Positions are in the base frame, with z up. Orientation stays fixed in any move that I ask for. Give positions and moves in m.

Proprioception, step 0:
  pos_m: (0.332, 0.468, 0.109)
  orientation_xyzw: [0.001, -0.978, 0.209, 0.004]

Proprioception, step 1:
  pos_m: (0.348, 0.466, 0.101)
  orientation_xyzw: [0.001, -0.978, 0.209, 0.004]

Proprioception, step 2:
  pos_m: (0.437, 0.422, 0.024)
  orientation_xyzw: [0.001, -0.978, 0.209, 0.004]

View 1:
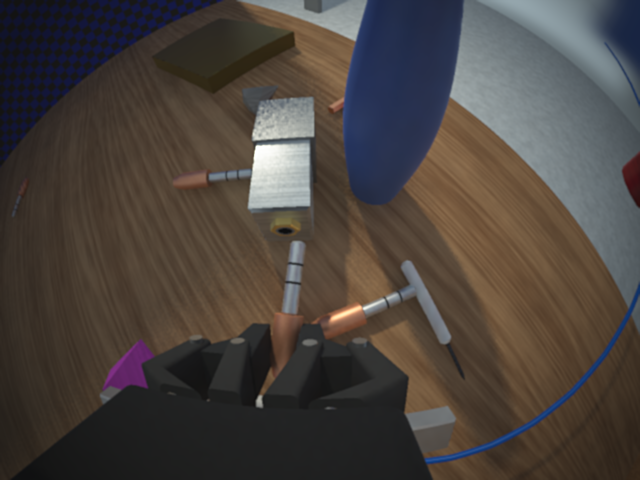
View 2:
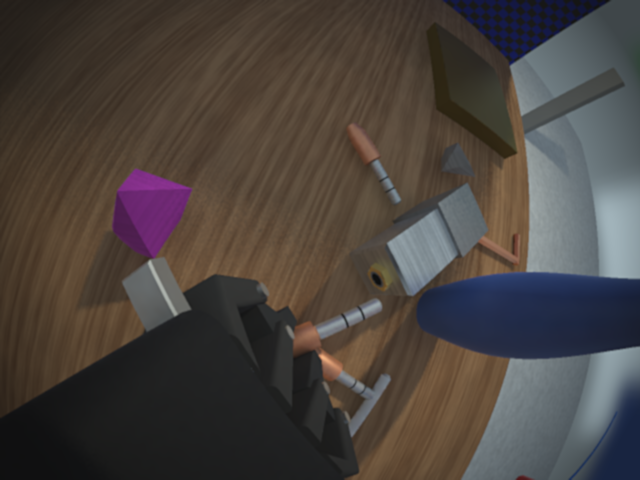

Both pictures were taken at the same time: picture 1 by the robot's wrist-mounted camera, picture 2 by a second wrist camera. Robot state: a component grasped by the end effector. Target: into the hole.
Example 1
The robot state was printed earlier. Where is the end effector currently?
(0.437, 0.422, 0.024)
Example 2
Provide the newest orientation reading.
[0.001, -0.978, 0.209, 0.004]
